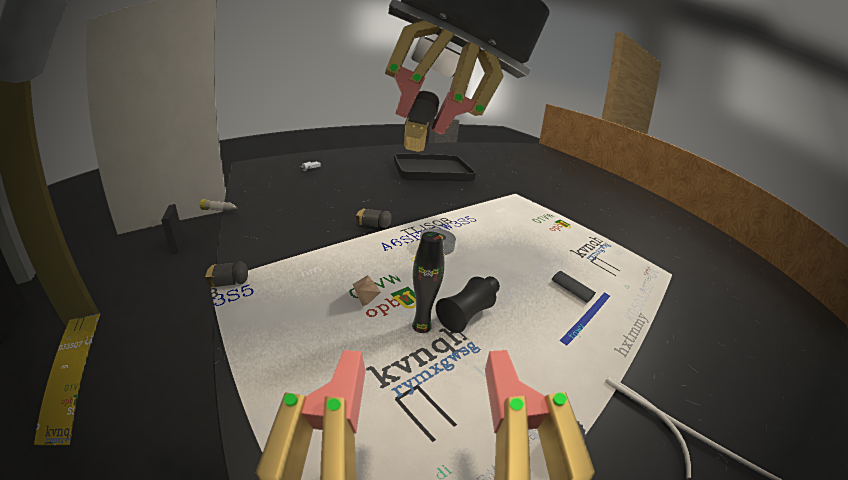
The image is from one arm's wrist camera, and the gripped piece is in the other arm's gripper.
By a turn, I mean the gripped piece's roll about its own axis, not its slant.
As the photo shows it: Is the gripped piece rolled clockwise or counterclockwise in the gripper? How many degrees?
Counterclockwise, 17 deg
